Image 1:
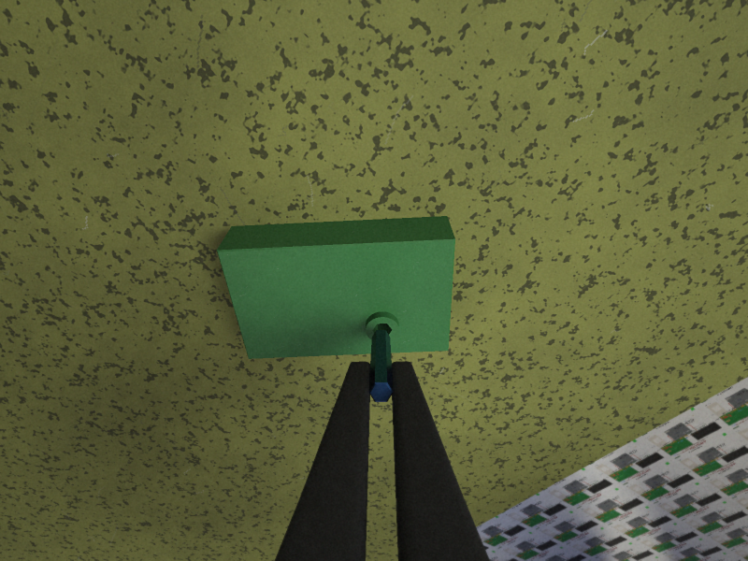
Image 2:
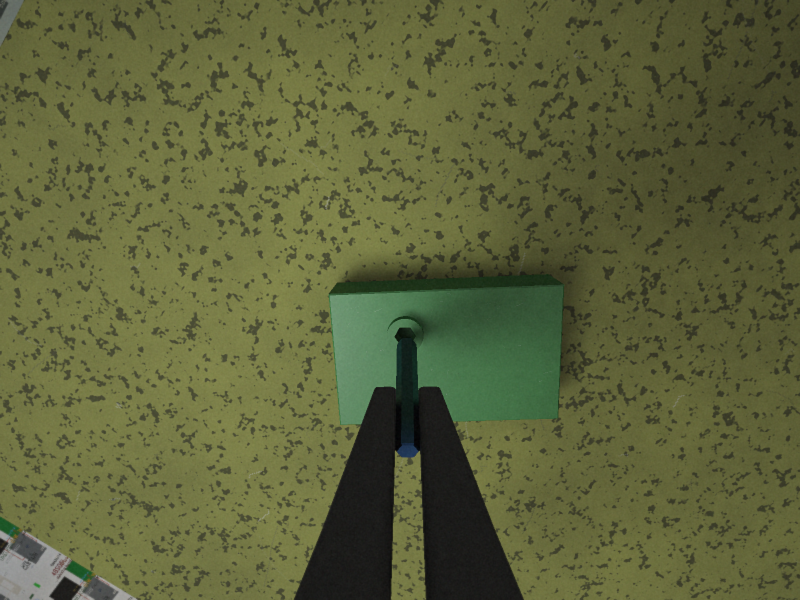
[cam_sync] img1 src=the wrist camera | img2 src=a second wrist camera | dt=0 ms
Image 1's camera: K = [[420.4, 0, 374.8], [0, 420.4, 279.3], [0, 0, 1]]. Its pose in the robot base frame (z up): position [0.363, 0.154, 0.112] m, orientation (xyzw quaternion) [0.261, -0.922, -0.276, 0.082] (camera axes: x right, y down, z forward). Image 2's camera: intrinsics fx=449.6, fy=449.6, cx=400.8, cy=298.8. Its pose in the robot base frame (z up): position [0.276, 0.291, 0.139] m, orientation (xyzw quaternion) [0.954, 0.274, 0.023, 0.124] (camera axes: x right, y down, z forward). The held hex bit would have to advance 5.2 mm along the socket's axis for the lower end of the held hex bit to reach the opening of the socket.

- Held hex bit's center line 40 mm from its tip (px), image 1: (381, 385)

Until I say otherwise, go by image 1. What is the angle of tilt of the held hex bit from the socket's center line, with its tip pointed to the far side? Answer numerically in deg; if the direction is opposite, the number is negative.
21
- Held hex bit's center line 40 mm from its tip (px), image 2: (407, 437)
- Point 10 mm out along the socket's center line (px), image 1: (382, 347)
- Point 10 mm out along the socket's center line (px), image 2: (404, 345)

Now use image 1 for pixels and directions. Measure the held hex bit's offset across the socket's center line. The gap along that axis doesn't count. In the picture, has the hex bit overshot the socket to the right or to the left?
It has overshot to the left.

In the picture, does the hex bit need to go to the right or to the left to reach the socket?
It needs to go to the right.
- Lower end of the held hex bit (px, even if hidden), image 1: (381, 336)

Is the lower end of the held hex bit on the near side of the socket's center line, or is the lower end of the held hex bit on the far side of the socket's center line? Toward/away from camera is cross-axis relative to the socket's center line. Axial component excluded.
Near side
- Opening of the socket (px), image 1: (382, 330)
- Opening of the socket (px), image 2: (405, 336)
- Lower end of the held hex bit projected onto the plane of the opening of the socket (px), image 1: (380, 328)
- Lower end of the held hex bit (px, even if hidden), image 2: (406, 344)
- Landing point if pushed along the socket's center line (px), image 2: (406, 339)

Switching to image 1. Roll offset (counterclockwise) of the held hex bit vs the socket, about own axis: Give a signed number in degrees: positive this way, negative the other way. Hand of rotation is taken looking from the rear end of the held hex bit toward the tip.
-2

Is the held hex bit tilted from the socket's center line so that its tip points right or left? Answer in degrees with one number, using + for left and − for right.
-1
